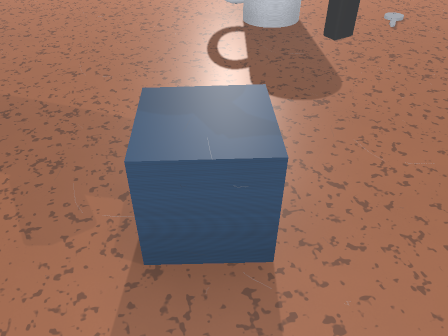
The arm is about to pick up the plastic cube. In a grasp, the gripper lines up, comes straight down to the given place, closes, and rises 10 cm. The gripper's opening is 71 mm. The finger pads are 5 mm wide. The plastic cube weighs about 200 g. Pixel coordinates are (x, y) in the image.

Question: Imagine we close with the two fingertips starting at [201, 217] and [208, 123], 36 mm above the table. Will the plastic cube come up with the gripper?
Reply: Yes
